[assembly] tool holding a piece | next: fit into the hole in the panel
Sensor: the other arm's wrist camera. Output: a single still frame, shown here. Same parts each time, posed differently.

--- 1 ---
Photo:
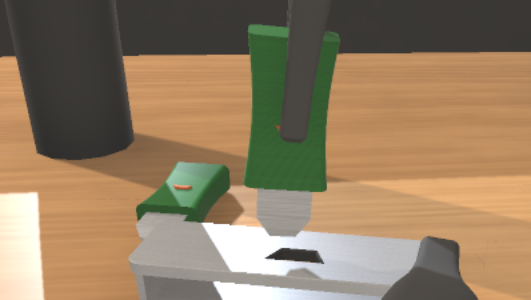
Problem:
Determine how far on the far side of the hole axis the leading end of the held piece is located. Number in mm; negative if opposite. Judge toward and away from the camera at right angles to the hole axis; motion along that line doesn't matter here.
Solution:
2.8

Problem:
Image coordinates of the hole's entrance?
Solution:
(296, 255)

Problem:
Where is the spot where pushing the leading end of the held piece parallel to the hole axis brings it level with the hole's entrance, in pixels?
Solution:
(283, 252)

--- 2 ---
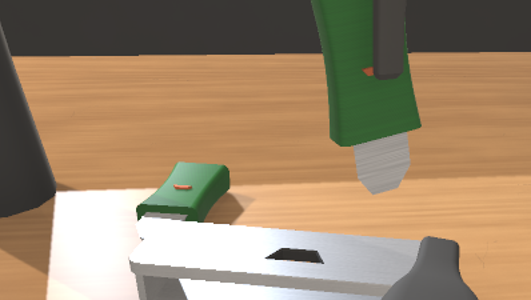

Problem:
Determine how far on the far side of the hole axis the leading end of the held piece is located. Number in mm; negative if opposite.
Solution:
-7.9

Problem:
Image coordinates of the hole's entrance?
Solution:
(296, 255)

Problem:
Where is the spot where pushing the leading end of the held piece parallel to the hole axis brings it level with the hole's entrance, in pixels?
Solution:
(380, 265)

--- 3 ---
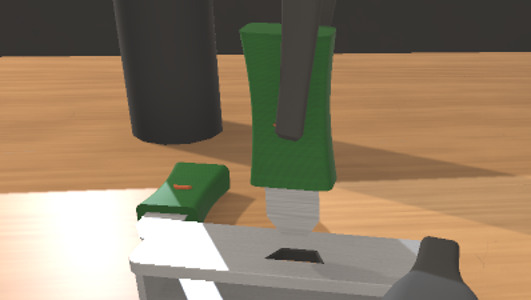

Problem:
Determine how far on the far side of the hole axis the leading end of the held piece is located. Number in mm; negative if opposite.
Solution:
0.0

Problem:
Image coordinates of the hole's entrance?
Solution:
(296, 255)

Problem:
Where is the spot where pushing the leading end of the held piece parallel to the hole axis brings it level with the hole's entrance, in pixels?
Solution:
(296, 255)

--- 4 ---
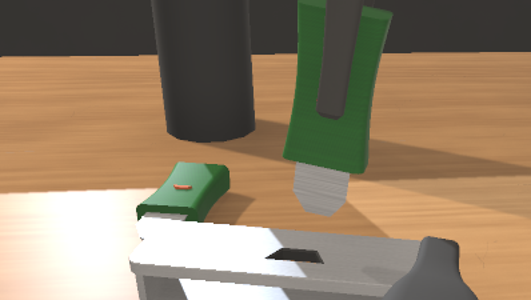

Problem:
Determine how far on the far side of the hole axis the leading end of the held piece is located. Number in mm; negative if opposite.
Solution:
2.1

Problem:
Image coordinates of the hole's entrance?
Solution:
(296, 255)

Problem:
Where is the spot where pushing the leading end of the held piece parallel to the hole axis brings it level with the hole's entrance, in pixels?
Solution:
(319, 251)

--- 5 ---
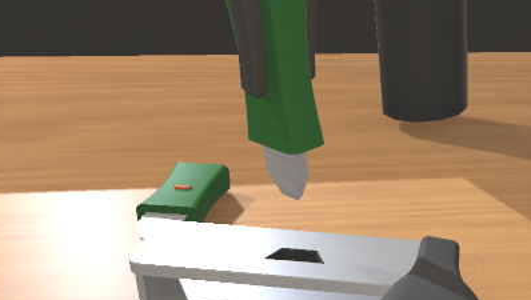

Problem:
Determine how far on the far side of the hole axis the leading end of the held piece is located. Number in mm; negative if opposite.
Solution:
5.8

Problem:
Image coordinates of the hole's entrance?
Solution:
(296, 255)

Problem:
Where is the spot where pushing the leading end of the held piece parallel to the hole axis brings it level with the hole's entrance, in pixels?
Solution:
(295, 247)

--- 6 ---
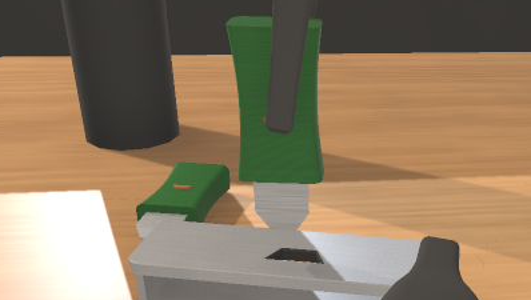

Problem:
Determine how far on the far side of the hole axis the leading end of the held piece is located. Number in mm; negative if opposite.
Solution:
1.0

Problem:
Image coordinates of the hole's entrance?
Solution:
(296, 255)

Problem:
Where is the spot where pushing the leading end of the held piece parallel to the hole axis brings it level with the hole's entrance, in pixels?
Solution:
(285, 254)

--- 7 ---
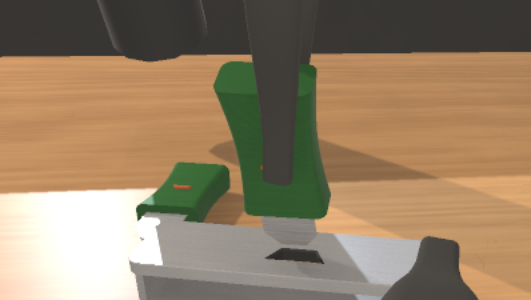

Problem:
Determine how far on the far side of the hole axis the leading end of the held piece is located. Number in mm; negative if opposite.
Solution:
2.0

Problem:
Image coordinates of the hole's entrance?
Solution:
(296, 255)

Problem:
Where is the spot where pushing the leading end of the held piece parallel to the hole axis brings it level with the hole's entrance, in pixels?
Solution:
(295, 252)

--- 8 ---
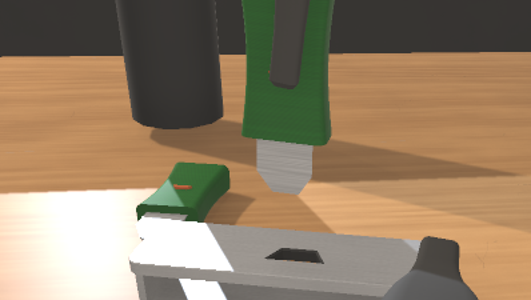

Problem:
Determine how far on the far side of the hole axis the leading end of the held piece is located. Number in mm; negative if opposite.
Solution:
-0.4

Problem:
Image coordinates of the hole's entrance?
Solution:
(296, 255)

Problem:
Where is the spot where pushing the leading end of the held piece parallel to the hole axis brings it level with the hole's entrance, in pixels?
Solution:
(289, 255)
